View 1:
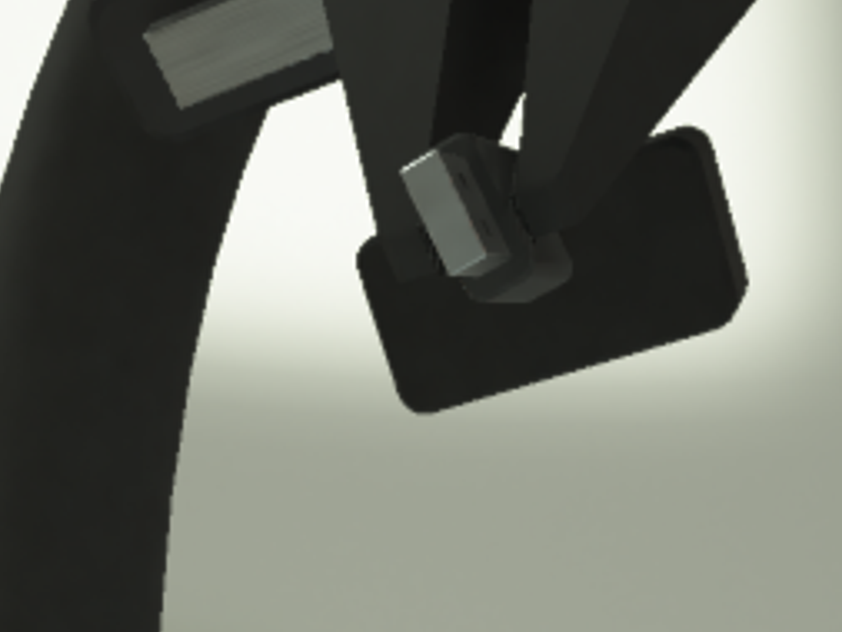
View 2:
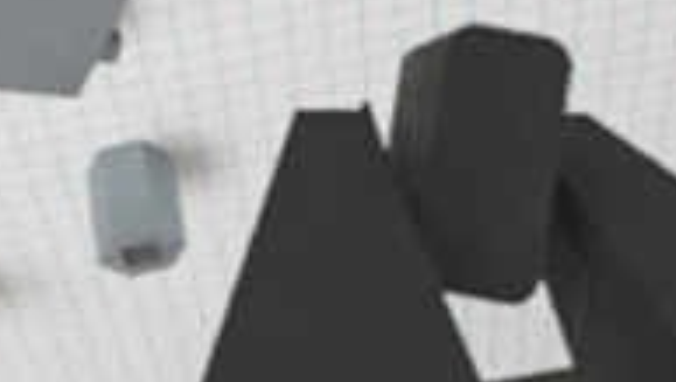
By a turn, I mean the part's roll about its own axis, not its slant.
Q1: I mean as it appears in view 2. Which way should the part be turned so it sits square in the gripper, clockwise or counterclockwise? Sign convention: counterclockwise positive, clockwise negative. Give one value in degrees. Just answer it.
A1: 11
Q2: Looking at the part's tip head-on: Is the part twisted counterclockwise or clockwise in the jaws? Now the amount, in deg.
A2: counterclockwise, 11 degrees
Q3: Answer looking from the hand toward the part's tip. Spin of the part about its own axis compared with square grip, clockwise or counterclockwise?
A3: clockwise
